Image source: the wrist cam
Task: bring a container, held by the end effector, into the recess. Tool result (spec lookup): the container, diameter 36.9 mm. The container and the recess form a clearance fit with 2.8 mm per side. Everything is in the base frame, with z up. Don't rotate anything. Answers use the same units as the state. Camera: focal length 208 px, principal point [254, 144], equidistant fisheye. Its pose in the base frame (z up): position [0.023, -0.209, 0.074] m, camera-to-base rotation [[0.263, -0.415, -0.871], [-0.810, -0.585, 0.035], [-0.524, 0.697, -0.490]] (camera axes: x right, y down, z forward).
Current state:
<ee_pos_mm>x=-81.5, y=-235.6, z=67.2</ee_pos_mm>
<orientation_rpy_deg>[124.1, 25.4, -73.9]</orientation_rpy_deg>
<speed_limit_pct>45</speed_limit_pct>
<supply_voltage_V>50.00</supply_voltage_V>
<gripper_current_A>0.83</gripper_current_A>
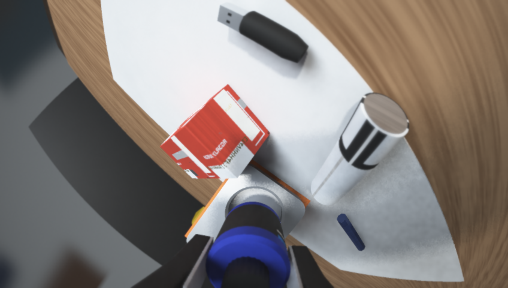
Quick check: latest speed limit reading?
45%

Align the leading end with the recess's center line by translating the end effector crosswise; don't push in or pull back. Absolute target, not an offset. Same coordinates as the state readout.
x=-81.4, y=-235.9, z=67.0
